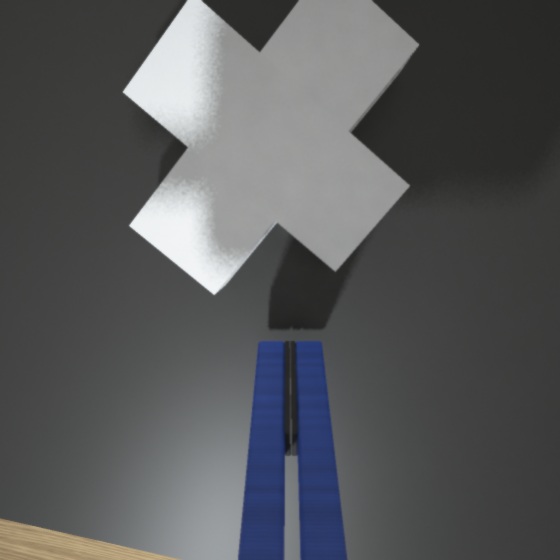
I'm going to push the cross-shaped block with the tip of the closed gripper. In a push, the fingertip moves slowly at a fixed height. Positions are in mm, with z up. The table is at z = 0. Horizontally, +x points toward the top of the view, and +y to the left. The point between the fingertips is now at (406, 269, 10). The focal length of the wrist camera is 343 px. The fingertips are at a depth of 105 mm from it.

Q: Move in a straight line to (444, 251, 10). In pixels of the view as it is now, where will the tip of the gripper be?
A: (354, 224)

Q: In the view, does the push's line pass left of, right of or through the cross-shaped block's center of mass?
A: Right of it

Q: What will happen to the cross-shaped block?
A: It slides, and turns counterclockwise by about 20° (seen from above).

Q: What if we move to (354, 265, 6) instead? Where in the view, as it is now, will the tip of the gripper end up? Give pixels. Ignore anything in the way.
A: (301, 495)
